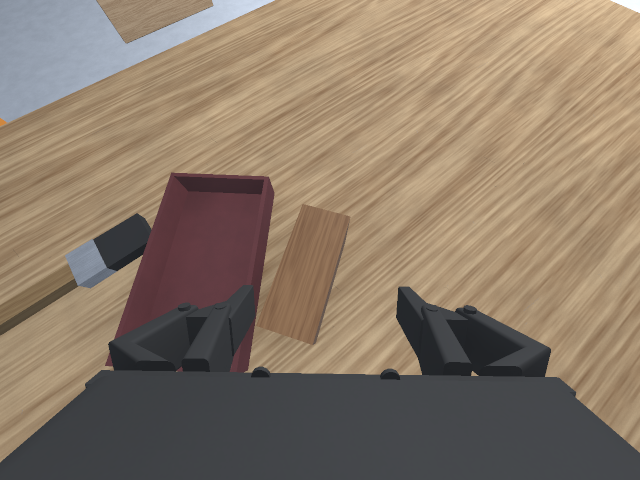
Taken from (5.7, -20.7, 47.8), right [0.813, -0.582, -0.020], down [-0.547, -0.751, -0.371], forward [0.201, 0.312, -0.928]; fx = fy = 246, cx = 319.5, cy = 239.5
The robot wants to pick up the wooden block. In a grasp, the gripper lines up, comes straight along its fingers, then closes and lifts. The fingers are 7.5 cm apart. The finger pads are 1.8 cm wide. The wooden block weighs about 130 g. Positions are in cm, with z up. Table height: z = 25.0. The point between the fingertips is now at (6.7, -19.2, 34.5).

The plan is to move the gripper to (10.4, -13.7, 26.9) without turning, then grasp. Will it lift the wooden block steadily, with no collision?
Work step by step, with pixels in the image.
Open fingertips: (280, 238) and (363, 238)
Their height above the table: 1.9 cm
Way in: clear.
The fingers overlap it by 5.3 cm from their tips.
Width at the pads: 5.5 cm
Once gripped, the pads press on it about 15° from head-on.
Weight: about 130 g
Center of mass: (309, 276)
The pads can hold that.
Answer: Yes

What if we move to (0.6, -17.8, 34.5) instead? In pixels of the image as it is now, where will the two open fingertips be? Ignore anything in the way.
(133, 350) and (283, 352)

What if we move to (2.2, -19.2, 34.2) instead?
(178, 355) and (327, 357)

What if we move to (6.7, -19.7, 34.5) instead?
(258, 308) and (402, 309)

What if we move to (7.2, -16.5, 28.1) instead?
(263, 281) and (356, 281)
